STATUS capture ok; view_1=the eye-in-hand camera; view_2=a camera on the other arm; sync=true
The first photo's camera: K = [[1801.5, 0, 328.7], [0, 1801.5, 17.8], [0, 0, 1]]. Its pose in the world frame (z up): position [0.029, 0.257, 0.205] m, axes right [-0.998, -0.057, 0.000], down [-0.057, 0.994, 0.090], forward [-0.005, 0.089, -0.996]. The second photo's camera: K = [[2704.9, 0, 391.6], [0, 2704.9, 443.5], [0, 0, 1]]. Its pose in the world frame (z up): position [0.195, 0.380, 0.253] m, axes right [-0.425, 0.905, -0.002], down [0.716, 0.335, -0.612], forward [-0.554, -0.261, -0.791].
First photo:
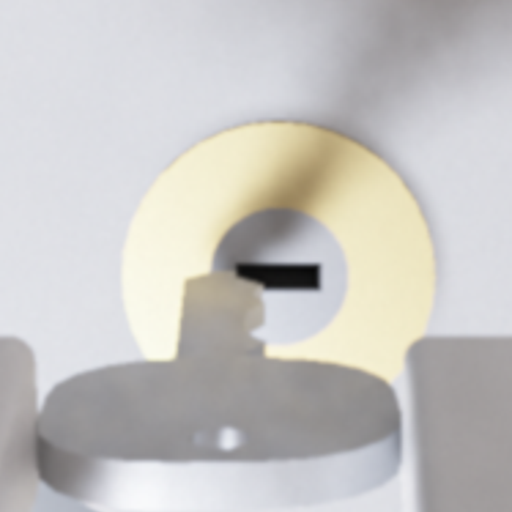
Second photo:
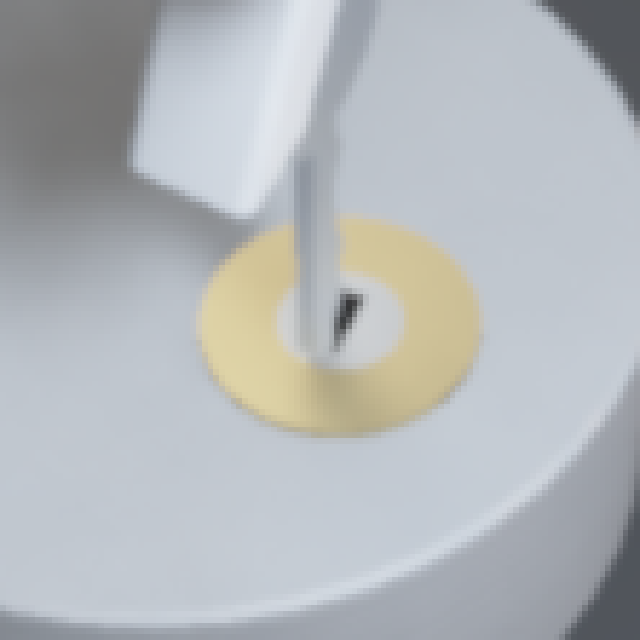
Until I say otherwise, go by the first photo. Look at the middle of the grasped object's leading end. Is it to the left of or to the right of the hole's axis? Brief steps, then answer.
Tip at (223,281), hole at (278,277)
Gap along the axis ≈ 1.5 mm
Pushed straight in, it lands at (224,277)
Its miss has a component of 54.1 px to the left
Scale that way ≈ 10.51 px/mm
Offset = 54.1 / 10.51 = 5.1 mm
So: Left
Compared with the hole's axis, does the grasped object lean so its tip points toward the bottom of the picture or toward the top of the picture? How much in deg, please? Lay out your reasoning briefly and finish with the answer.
Tip at (223,281)
50 mm back along its center line: (220,450)
If it were straight, that would be at (180,457)
The difference has a component of 6.4 px toward the top of the picture
At about 14.6 px/mm, that's 6.4 / 14.6 = 0.4 mm
Its back end leans asin(0.4 / 50) = 0° that way
So: 0°
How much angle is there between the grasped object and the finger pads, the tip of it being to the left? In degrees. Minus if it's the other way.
+3
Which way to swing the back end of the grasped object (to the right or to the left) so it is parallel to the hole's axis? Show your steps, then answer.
Tip at (223,281)
50 mm back along its center line: (220,450)
If it were straight, that would be at (180,457)
The difference has a component of 40.2 px to the right
At about 14.98 px/mm, that's 40.2 / 14.98 = 2.7 mm
Its back end leans asin(2.7 / 50) = 3° that way, so its tip points to the left
So: Left
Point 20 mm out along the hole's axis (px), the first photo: (272,332)
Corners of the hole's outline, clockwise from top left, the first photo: (236,263), (321,263), (321,291), (236,291)
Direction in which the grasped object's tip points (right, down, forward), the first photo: [-0.05, -0.08, 1.00]
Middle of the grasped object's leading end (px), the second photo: (321,347)
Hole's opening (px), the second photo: (340,320)
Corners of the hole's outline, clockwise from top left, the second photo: (343,289), (366,297), (337,352), (313,344)
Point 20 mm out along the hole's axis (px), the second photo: (336,189)
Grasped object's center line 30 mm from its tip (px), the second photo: (318,132)
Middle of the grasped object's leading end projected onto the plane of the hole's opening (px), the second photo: (321,355)
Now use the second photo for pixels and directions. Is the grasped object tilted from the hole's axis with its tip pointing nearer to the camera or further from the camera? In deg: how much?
Nearer, 3°
